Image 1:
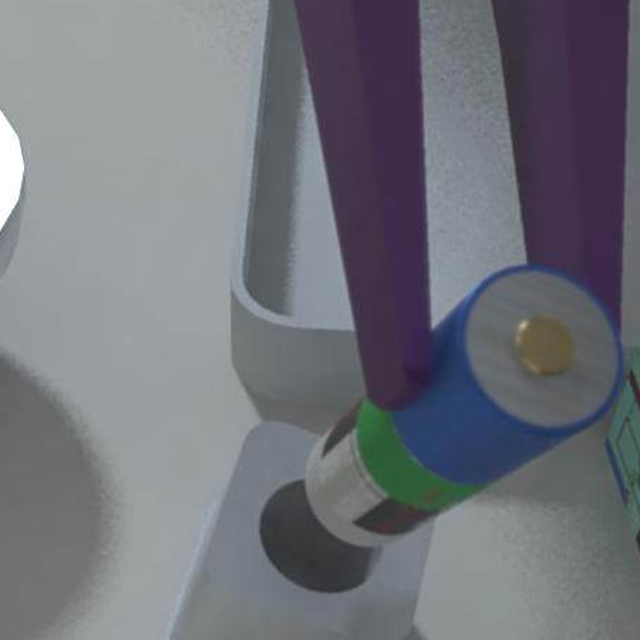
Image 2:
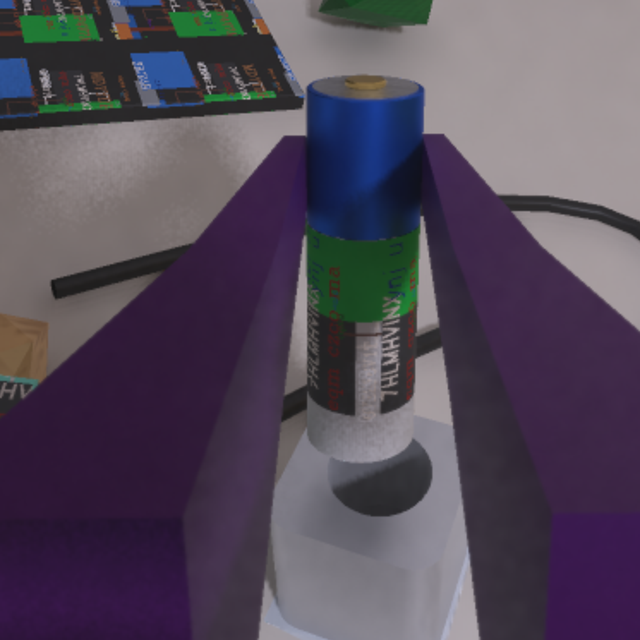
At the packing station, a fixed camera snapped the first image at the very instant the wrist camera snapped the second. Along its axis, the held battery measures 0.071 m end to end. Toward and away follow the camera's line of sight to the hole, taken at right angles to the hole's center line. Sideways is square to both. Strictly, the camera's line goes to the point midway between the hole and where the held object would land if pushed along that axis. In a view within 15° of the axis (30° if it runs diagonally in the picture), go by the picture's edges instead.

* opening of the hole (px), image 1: x=321, y=534
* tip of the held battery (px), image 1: x=366, y=483
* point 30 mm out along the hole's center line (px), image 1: x=373, y=441
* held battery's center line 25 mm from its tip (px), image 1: x=416, y=445
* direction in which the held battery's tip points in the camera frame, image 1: [-0.26, 0.32, 0.91]
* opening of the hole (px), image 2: x=379, y=470
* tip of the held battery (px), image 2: x=360, y=432
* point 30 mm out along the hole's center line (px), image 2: x=380, y=368
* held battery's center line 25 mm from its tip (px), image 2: x=361, y=317
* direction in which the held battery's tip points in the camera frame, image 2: [-0.02, 0.96, 0.27]
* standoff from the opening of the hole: 14.2 mm
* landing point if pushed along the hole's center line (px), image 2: x=360, y=478
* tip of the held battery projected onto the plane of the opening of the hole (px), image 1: x=342, y=524
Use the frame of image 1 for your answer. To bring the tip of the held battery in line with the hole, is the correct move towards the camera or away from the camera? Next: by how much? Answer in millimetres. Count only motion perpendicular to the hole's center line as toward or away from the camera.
3.8 mm towards
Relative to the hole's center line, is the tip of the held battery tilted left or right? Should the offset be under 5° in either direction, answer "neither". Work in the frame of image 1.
left
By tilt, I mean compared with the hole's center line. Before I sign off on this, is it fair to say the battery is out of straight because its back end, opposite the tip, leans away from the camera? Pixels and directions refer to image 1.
No
